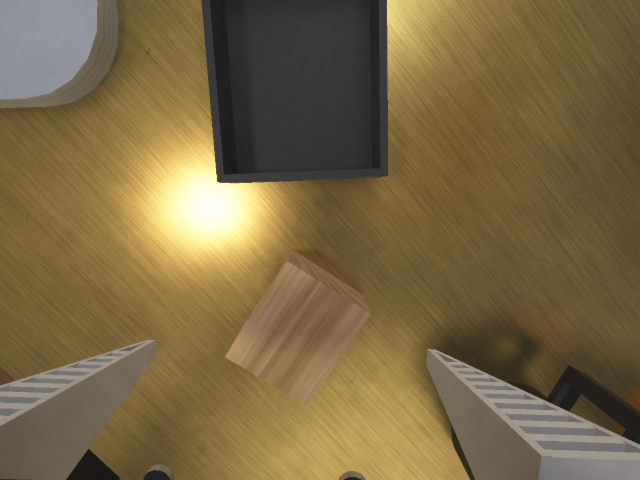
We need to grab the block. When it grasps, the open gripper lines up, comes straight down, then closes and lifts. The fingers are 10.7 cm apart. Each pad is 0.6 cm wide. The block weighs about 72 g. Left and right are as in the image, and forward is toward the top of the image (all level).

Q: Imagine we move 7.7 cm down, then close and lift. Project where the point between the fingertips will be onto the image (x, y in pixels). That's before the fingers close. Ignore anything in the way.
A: (301, 291)

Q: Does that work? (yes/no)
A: yes

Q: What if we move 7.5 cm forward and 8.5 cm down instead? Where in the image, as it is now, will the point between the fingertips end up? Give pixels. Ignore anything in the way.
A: (302, 169)

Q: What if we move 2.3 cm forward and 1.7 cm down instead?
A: (294, 283)
